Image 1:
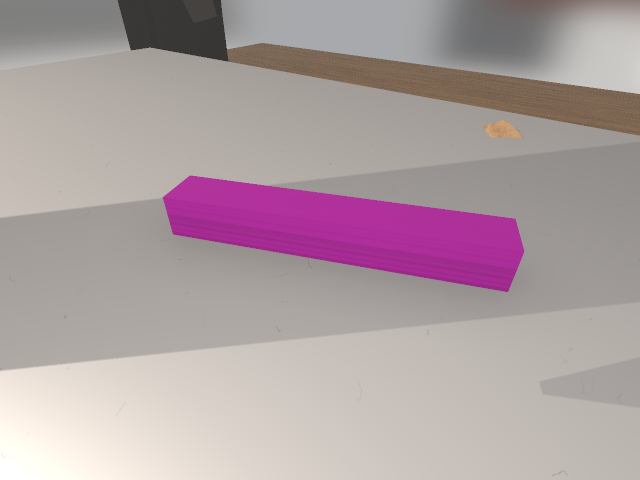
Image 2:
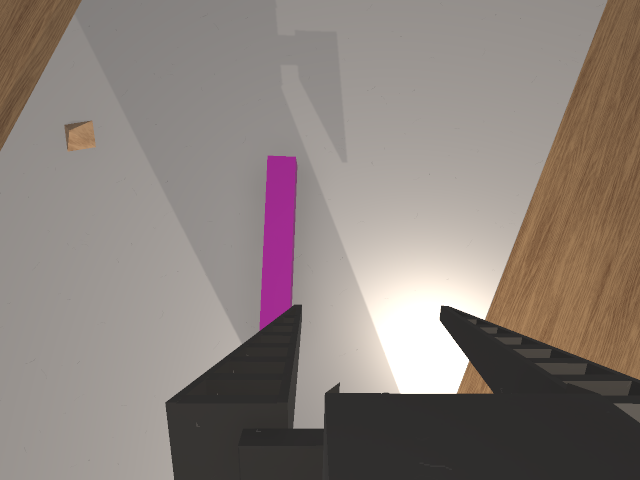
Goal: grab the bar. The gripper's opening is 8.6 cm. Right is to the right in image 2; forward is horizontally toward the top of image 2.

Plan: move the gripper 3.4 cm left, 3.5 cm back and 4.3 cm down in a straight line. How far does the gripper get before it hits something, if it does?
All the way
